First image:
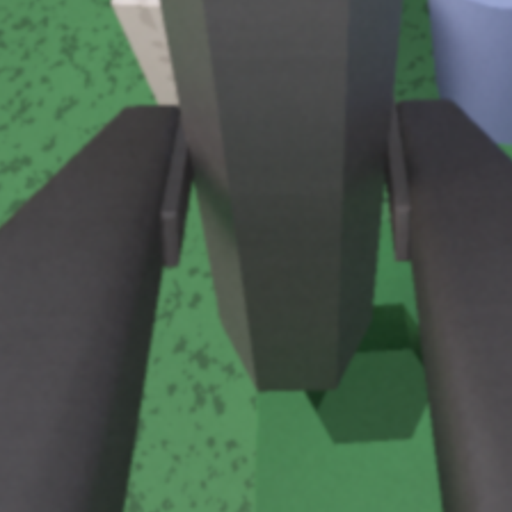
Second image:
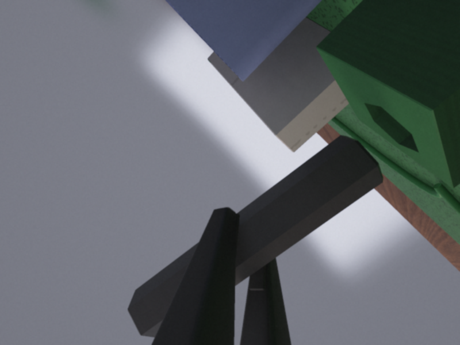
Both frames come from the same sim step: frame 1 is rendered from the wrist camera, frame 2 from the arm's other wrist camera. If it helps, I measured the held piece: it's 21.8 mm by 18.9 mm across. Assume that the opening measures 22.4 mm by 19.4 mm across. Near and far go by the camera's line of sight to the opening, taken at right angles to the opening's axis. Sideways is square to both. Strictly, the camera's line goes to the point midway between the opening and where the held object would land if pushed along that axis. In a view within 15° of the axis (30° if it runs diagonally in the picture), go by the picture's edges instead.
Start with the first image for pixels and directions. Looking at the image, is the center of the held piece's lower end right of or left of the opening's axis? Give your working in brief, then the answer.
Tip at (296, 324), opening at (369, 371)
Gap along the axis ≈ 10.4 mm
Pushed straight in, it lands at (306, 347)
Its miss has a component of 52.5 px left
Scale that way ≈ 6.74 px/mm
Offset = 52.5 / 6.74 = 7.8 mm
Answer: Left
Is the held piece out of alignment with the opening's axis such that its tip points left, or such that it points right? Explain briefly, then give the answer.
Tip at (296, 324)
50 mm back along its center line: (289, 169)
If it were straight, that would be at (235, 171)
The difference has a component of 51.9 px right
At about 9.06 px/mm, that's 51.9 / 9.06 = 5.7 mm
Its back end leans asin(5.7 / 50) = 7° that way, so its tip points left
Answer: Left
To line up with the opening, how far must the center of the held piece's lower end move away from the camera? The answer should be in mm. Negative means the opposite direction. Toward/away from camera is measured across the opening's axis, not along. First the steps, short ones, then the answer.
The first image: tip at (296, 324), opening at (369, 371)
The second image: tip at (364, 155), opening at (390, 126)
Let g be the gap along the axis, d the offset away from the first image's camera, and s the offset to the right in the first image
s ≈ -7.8 mm
In the first image it looks 9.0 mm out along the axis: 0.3 g + 0.95 d + 0.07 s = 9.0
In the second image it looks 12.4 mm out along the axis: 0.97 g + 0.18 d - 0.14 s = 12.4
Solving: g = 10.4 mm, d = 6.8 mm
Answer: -6.8
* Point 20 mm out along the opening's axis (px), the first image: (356, 325)
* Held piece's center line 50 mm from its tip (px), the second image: (252, 236)
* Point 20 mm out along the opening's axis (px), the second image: (339, 169)
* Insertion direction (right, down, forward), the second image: [0.70, -0.67, -0.24]
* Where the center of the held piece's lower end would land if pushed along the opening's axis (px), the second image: (388, 135)
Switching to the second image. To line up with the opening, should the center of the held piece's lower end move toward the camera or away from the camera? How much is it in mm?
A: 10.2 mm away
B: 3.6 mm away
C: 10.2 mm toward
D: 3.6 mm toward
C
